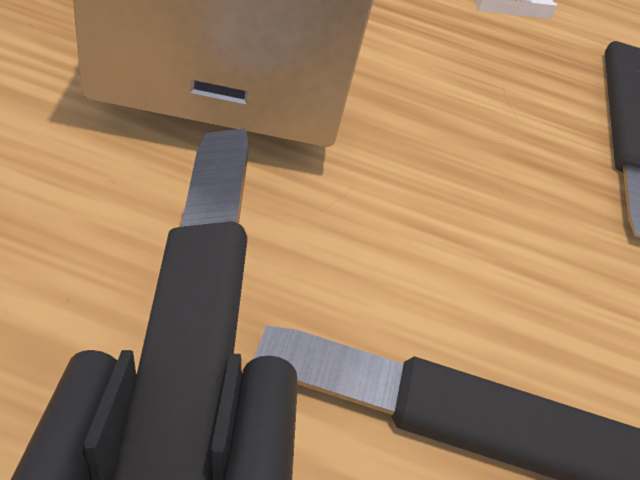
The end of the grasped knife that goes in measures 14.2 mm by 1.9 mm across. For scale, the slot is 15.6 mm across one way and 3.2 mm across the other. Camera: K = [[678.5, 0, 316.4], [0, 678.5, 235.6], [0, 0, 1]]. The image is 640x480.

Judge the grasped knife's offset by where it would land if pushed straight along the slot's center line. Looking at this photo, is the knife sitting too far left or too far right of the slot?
It's sitting too far right.

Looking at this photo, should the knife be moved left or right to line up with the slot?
It should be moved left.

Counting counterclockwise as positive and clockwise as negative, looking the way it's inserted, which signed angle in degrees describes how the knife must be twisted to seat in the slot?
-21°

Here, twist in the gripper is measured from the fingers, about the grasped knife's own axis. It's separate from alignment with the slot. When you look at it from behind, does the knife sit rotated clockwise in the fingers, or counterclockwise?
counterclockwise

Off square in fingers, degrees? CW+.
-11°

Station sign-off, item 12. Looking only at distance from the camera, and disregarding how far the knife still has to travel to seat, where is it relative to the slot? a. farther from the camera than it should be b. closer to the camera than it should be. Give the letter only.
b

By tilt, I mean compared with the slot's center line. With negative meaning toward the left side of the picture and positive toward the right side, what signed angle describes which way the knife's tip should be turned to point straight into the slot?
+4°

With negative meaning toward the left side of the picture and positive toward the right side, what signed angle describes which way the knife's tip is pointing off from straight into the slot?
-4°

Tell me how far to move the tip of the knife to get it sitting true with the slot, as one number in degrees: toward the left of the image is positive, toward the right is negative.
-4°
